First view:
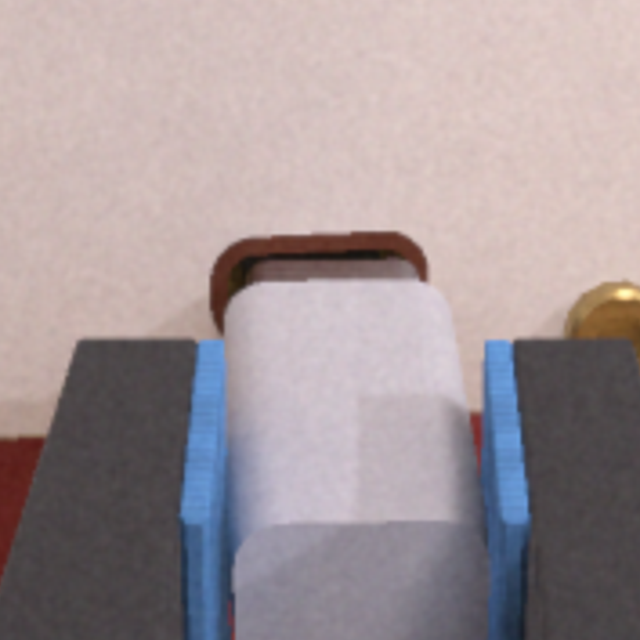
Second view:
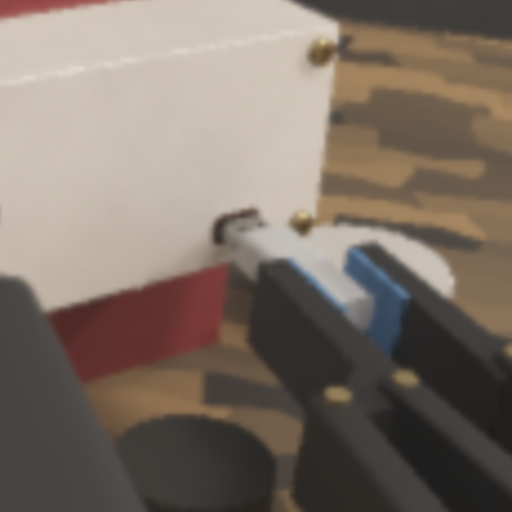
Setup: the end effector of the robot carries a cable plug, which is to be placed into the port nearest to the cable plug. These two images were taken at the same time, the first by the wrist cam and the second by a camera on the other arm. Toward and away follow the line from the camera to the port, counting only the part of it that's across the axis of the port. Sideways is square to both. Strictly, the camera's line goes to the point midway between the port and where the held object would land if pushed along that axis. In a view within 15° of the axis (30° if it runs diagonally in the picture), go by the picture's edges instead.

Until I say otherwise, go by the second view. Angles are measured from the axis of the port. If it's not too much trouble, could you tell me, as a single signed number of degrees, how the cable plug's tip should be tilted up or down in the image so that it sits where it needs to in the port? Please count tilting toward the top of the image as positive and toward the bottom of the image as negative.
-5°
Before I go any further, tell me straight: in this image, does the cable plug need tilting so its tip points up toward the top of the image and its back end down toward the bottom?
No
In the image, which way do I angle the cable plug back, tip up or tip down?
Tip down
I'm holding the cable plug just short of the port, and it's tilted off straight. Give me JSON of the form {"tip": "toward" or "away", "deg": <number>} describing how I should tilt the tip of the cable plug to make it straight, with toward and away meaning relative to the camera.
{"tip": "toward", "deg": 2}
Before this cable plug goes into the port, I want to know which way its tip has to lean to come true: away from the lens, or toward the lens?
Toward the lens
